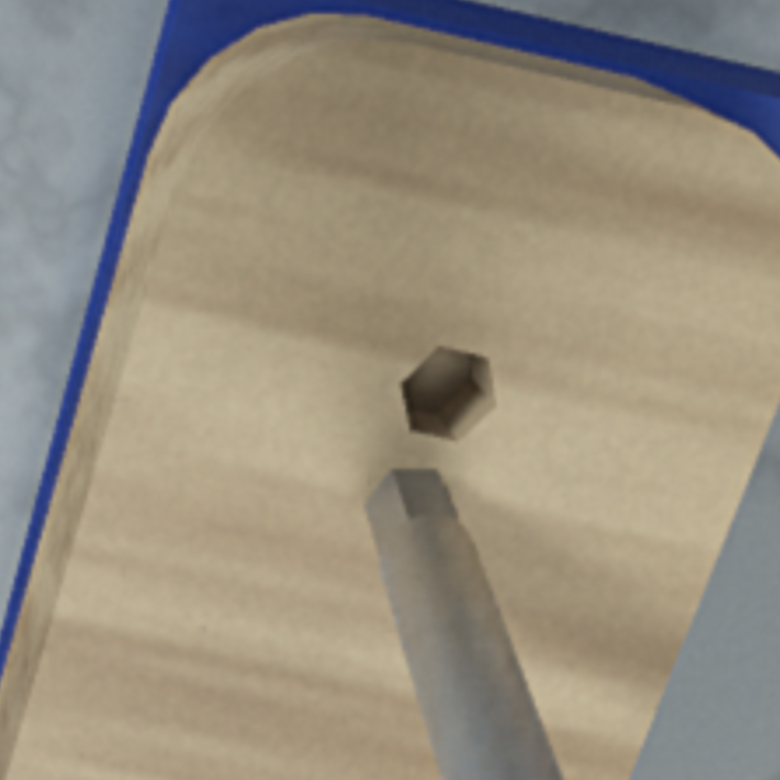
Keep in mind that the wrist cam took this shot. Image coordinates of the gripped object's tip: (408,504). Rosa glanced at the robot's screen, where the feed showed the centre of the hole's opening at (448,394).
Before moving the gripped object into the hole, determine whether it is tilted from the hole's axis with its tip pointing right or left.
Right
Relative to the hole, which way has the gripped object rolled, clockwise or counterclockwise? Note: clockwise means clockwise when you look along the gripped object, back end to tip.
Counterclockwise
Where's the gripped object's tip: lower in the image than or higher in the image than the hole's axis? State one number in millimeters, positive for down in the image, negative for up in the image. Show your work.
Tip at (408,504), hole at (448,394)
Gap along the axis ≈ 0.5 mm
Pushed straight in, it lands at (407,502)
Its miss has a component of 109.3 px down in the image
Scale that way ≈ 14.27 px/mm
Offset = 109.3 / 14.27 = 7.7 mm
=> 7.7
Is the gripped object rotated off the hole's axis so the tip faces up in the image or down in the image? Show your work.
Tip at (408,504)
30 mm back along its center line: (470,686)
If it were straight, that would be at (507,642)
The difference has a component of 45.3 px down in the image
At about 15.88 px/mm, that's 45.3 / 15.88 = 2.9 mm
Its back end leans asin(2.9 / 30) = 6° that way, so its tip points up in the image
=> Up
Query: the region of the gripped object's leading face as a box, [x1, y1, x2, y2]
[365, 466, 452, 541]
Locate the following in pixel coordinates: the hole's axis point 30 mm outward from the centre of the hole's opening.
(555,517)
